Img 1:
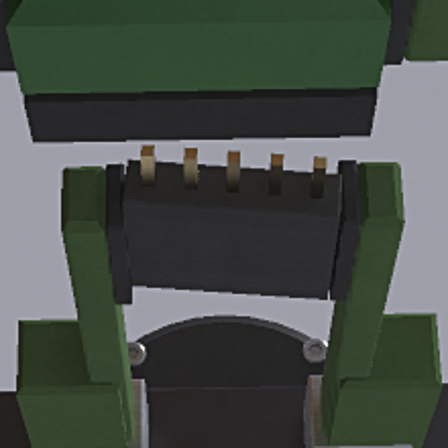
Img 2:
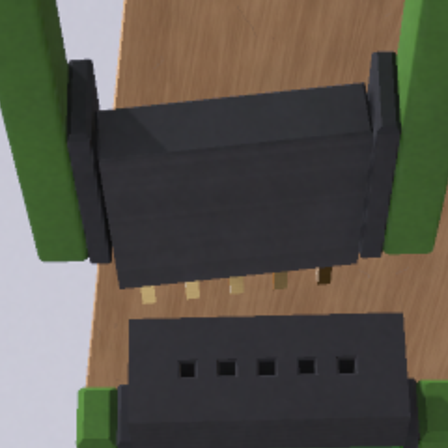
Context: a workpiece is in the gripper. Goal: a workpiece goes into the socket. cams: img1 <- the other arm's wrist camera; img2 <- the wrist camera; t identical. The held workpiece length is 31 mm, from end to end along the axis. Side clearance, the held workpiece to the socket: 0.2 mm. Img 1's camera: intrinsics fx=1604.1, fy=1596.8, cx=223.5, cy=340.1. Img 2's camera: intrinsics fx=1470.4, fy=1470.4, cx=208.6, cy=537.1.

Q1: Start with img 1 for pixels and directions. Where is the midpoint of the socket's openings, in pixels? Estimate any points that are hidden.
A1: [200, 77]

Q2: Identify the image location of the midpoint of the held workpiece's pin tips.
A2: [233, 156]

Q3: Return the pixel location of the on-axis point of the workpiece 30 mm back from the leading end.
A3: [231, 269]

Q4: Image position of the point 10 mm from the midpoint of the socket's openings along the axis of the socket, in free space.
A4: [201, 123]

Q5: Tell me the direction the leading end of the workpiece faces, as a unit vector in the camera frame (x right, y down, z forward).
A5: [0.01, -0.40, -0.92]

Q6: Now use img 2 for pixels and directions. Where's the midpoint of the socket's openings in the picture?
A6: [267, 366]

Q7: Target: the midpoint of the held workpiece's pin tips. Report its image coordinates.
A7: [236, 288]

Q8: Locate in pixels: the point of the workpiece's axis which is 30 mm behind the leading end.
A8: [233, 130]

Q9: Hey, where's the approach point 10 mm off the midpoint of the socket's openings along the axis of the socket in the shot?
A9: [267, 326]

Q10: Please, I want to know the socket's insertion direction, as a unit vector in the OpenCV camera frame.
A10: [0.03, 0.39, 0.92]

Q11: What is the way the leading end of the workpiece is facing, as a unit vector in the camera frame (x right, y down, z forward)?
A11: [0.03, 0.35, 0.94]

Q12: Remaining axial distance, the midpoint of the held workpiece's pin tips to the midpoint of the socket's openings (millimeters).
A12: 18 mm

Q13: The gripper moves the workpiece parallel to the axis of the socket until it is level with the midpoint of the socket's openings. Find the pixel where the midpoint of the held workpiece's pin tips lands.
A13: [238, 366]

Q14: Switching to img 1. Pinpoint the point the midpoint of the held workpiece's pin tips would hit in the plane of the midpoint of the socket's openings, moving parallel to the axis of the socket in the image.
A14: [234, 75]

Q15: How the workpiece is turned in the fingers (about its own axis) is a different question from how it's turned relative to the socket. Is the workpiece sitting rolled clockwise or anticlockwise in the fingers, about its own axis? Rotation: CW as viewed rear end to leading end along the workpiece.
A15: Anticlockwise

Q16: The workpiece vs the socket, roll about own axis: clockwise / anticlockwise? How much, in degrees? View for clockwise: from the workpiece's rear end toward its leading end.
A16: Anticlockwise, 6 degrees

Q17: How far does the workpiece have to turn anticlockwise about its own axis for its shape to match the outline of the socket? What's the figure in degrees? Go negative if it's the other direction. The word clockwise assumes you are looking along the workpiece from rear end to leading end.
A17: -6

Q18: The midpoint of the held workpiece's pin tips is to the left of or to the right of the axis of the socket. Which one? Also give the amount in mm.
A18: Right, 4 mm

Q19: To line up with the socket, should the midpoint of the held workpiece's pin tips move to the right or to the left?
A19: Left

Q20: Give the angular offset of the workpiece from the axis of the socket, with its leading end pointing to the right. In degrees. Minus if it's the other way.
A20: 0

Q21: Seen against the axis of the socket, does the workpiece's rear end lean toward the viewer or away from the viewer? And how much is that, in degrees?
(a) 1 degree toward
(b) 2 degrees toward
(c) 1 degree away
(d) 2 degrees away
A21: b

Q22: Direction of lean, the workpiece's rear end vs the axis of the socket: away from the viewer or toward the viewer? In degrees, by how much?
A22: Toward, 2 degrees
